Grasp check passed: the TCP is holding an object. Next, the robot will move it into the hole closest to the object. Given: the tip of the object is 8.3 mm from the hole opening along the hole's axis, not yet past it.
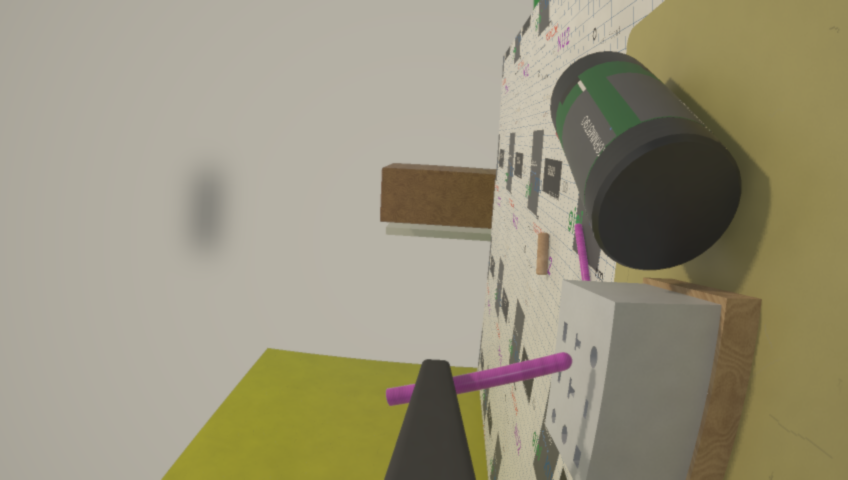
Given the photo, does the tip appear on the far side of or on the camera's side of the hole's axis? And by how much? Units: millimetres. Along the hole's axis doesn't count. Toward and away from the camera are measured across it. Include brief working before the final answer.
Tip at (572, 359), hole at (593, 357)
Gap along the axis ≈ 8.3 mm
Pushed straight in, it lands at (594, 359)
Its miss has a component of 1.1 px towards the camera
Scale that way ≈ 0.98 px/mm
Offset = 1.1 / 0.98 = 1.1 mm
=> Camera's side, 1.1 mm
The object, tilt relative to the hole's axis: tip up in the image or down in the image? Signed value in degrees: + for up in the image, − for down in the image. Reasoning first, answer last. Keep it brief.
Tip at (572, 359)
50 mm back along its center line: (430, 390)
If it were straight, that would be at (424, 352)
The difference has a component of 38.5 px down in the image
At about 2.91 px/mm, that's 38.5 / 2.91 = 13.2 mm
Its tail end leans asin(13.2 / 50) = 15° that way, so its tip points up in the image
=> +15
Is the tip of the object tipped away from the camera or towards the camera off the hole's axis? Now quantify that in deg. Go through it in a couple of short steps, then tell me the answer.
If it were straight, the object would be seen about 73° from end-on
It's seen about 85° from end-on
Its tail end leans 85 - 73 = 12° away from the camera, so its tip points towards the camera
=> Towards, 12°
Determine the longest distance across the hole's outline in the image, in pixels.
22 px
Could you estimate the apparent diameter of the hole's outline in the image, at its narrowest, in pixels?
8 px
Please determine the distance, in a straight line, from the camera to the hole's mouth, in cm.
16.0 cm
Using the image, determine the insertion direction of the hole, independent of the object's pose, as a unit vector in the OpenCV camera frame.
[1.00, 0.06, -0.04]
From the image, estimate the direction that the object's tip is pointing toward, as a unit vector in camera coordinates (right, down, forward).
[0.95, -0.24, -0.17]
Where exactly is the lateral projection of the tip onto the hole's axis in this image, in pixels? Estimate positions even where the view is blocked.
(571, 356)
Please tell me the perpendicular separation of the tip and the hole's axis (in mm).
1.4 mm
